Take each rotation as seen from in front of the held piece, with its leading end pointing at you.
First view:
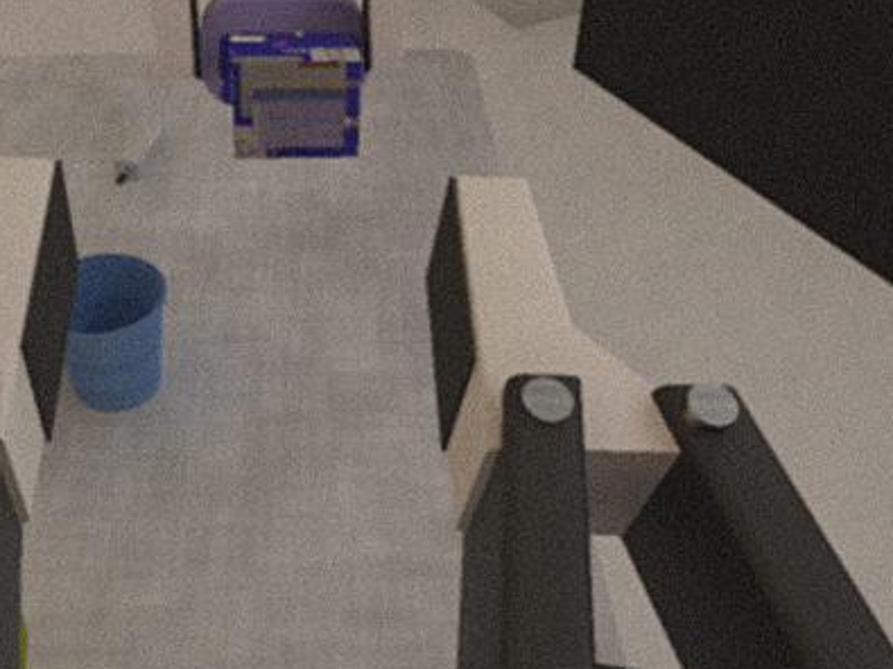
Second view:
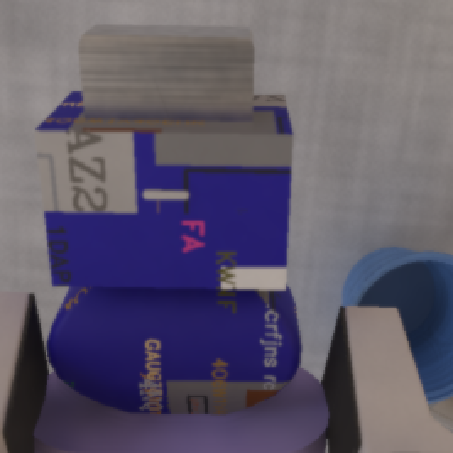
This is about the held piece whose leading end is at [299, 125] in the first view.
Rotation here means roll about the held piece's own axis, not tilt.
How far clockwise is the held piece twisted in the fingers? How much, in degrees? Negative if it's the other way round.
3
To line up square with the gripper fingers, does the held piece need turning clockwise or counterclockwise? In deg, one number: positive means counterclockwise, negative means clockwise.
3
